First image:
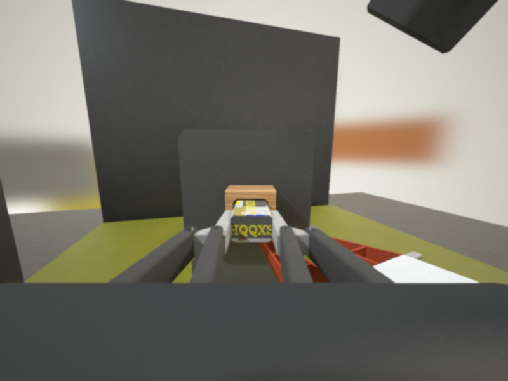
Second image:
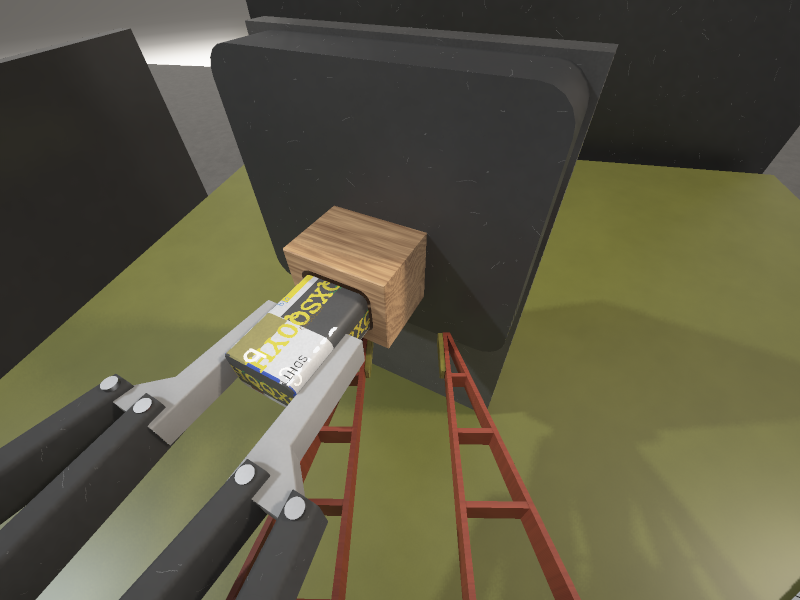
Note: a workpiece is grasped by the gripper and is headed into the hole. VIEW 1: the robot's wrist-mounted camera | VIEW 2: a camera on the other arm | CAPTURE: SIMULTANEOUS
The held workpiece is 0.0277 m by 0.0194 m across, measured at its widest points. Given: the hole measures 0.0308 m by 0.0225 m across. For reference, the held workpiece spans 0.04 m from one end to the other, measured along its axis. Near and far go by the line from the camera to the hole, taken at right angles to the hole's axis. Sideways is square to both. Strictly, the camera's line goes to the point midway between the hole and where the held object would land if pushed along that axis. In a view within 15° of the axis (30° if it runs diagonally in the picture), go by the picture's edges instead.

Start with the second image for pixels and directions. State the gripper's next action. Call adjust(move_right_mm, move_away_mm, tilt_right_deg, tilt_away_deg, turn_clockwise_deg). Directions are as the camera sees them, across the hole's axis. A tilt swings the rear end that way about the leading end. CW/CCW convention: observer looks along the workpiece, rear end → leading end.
adjust(-0.5, 0.4, 0, 0, 0)
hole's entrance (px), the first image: (250, 211)
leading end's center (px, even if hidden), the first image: (251, 211)
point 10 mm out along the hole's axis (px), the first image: (250, 215)
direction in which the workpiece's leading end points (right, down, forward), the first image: [0.00, -0.19, 0.98]
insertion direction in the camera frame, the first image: [0.00, -0.19, 0.98]
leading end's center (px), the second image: (338, 301)
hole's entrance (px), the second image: (337, 301)
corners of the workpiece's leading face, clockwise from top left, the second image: (305, 273), (366, 296), (370, 329), (315, 306)
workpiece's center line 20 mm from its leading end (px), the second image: (305, 339)
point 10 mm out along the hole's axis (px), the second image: (321, 318)
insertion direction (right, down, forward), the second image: [0.47, -0.65, 0.60]
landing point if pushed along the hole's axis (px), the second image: (338, 301)
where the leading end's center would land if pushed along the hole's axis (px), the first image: (251, 211)
